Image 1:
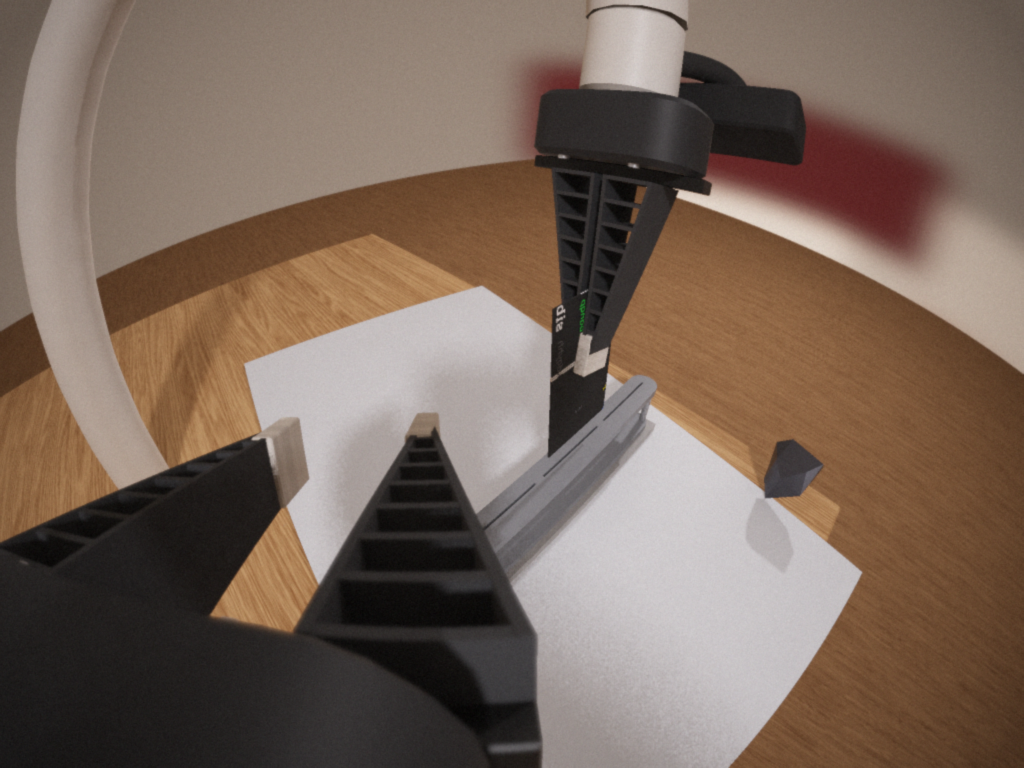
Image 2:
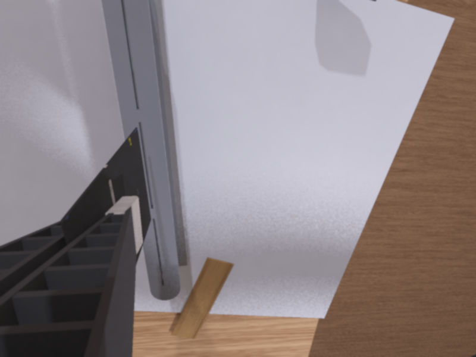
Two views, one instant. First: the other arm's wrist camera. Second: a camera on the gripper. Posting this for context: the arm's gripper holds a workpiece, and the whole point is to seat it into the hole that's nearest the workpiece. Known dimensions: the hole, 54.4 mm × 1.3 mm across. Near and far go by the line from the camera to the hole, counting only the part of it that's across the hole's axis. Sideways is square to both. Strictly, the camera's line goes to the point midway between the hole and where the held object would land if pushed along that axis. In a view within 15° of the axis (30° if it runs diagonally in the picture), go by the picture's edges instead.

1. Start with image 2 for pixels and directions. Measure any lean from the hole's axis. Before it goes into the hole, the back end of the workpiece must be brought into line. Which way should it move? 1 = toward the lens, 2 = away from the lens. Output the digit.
1

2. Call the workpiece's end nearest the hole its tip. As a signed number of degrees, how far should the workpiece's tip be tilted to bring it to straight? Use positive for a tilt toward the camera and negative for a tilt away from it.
-2°

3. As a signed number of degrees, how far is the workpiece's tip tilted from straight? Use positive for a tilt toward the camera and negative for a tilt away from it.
+2°

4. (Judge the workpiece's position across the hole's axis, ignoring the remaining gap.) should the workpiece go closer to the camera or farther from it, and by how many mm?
farther from the camera, 1 mm

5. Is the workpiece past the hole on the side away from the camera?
No

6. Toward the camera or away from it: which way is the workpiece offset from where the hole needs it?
Toward

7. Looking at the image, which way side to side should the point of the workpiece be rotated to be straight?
Left
